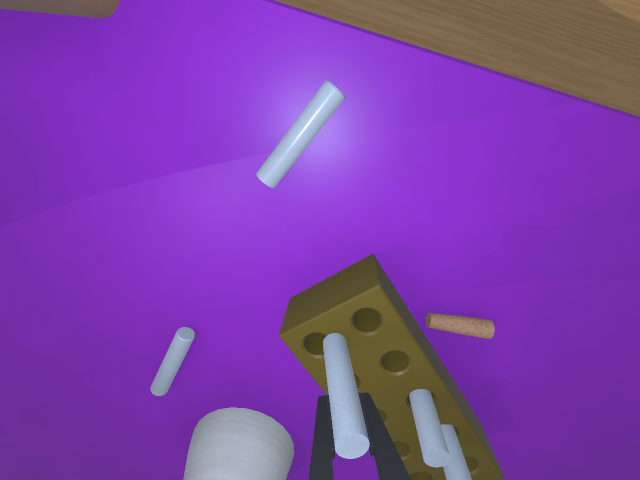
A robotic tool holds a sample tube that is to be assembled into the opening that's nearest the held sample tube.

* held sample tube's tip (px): (334, 342)
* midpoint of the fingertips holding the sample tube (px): (343, 397)
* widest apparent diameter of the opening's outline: 28 px
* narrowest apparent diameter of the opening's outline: 22 px
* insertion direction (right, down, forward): [0.08, -0.36, 0.93]
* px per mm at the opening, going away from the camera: 1.3
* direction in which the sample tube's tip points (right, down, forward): [-0.06, -0.31, 0.95]
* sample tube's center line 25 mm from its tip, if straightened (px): (332, 373)
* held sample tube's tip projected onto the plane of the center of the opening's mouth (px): (334, 340)
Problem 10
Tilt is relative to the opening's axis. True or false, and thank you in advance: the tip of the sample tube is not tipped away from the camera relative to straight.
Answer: False
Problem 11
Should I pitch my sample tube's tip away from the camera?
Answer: No.
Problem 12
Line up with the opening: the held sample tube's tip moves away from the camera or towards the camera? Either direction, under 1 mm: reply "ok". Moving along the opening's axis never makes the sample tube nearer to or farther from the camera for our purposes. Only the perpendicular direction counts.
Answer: away
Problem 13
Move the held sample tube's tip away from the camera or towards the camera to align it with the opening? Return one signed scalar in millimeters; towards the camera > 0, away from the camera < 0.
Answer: -4.9
